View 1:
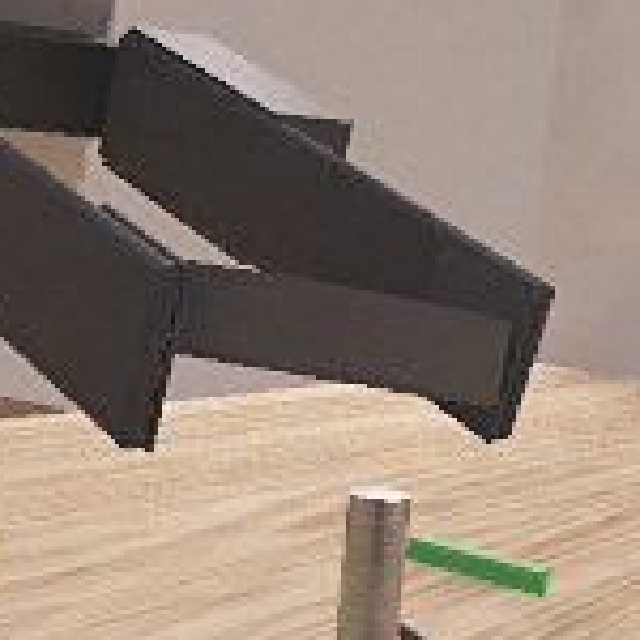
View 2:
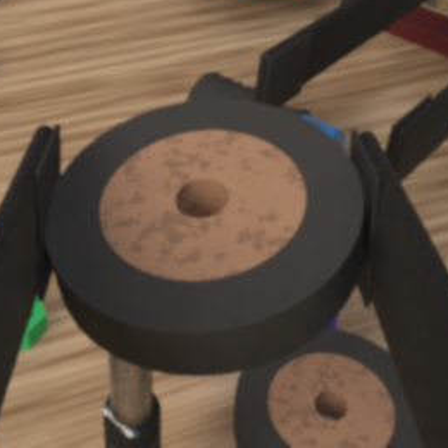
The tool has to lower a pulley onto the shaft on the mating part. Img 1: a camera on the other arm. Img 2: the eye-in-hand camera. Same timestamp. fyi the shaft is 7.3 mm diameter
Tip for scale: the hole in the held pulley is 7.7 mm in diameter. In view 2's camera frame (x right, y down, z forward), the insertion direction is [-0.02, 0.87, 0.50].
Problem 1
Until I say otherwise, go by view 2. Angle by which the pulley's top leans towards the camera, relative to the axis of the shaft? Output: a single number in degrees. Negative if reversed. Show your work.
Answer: If it were straight, the pulley would be seen about 45° from end-on
It's seen about 43° from end-on
Its top leans 45 - 43 = 2° closer to the camera, so its bottom points farther from the camera
Answer: 2
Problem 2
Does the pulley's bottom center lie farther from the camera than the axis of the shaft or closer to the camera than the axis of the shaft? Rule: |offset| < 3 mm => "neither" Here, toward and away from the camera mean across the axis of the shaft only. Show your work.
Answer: View 2: bottom at (208, 243), shaft at (128, 297)
View 1: bottom at (293, 373), shaft at (379, 493)
Let g be the gap along the axis, d the offset away from view 2's camera, and s the offset to the right in view 2
s ≈ 12.1 mm
In view 2 it looks 6.9 mm out along the axis: 0.67 g + 0.74 d - 0.05 s = 6.9
In view 1 it looks 12.2 mm out along the axis: 0.98 g - 0.14 d - 0.12 s = 12.2
Solving: g = 13.6 mm, d = -2.2 mm
Answer: neither
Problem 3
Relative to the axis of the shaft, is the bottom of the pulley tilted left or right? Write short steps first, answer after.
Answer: Bottom at (208, 243)
10 mm back along its center line: (201, 193)
If it were straight, that would be at (210, 191)
The difference has a component of 9.2 px left
At about 7.08 px/mm, that's 9.2 / 7.08 = 1.3 mm
Its top leans asin(1.3 / 10) = 7° that way, so its bottom points right
Answer: right
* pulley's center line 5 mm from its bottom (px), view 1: (301, 328)
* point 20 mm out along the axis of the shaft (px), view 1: (396, 319)
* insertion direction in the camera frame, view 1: [-0.11, 0.97, 0.23]
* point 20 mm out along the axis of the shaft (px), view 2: (126, 199)
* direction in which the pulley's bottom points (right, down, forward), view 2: [0.11, 0.84, 0.54]
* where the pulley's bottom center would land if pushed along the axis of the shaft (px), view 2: (206, 307)
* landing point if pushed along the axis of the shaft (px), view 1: (284, 494)
